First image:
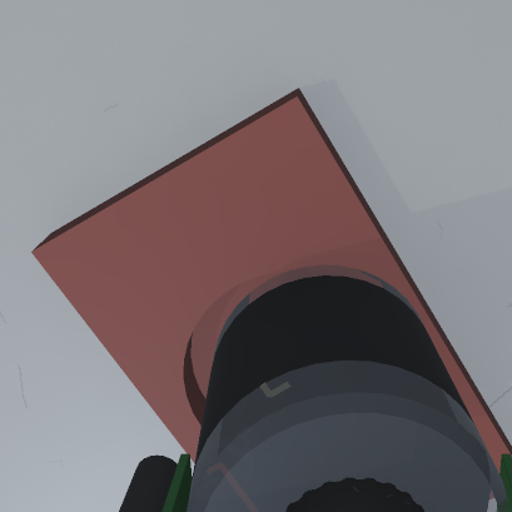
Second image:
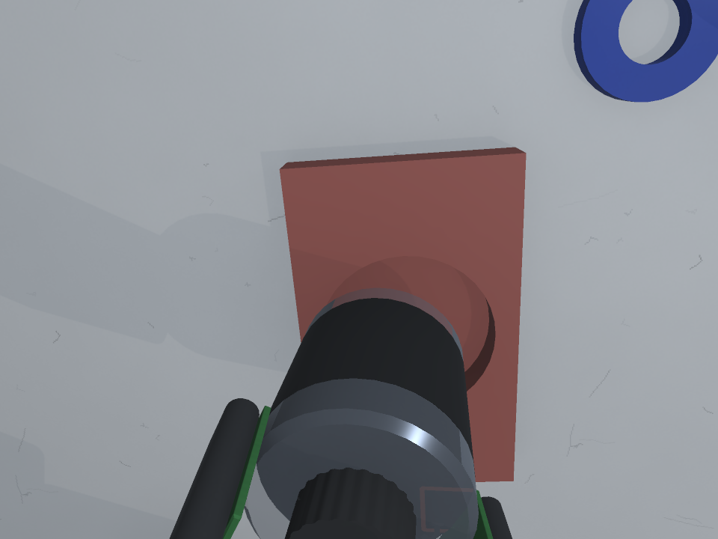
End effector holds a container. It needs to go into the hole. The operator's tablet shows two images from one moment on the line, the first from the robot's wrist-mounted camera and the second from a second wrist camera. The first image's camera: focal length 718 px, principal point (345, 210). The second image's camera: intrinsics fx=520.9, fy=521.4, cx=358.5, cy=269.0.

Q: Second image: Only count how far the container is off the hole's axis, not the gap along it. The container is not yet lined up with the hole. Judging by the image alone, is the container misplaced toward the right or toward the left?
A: Toward the left
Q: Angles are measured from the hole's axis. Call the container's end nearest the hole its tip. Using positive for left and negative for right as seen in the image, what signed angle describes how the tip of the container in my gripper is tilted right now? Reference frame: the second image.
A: -5°
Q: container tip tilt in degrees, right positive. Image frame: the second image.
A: 5
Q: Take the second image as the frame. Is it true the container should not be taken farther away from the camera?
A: Yes
